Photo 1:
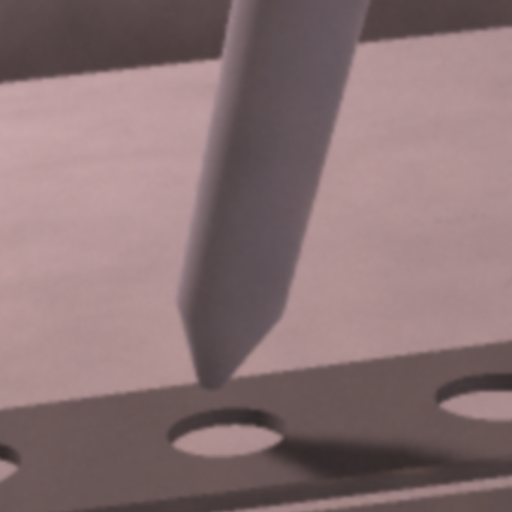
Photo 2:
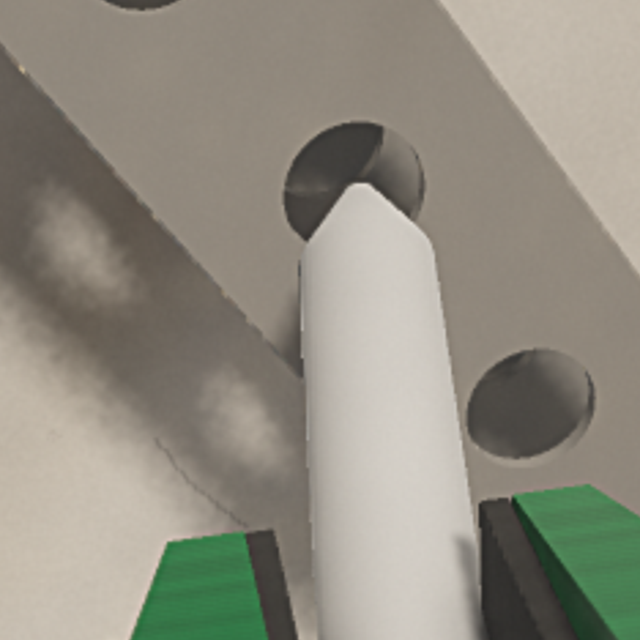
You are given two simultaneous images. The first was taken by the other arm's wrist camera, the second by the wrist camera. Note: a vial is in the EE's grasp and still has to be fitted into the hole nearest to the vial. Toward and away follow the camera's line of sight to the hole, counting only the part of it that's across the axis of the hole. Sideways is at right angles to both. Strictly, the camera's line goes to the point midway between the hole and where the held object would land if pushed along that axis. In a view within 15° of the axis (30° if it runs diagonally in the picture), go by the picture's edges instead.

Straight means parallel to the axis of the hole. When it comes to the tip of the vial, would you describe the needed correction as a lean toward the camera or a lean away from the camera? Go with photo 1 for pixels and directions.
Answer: Toward

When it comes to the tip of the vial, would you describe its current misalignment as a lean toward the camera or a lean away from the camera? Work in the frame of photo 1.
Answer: Away

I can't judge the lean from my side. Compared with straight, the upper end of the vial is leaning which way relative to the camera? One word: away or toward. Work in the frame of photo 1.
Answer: toward

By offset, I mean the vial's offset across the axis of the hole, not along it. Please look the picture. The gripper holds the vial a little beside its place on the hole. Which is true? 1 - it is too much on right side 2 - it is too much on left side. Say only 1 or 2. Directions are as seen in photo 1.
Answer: 2

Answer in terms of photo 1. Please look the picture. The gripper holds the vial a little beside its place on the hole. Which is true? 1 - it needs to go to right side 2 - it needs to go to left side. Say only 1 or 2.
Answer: 1

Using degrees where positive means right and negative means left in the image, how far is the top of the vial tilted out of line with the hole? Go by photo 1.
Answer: 12°

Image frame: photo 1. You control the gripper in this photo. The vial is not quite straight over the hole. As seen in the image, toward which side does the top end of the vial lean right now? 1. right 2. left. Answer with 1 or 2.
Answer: 1

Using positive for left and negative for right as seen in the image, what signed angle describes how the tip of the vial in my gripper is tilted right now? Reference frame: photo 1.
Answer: 12°
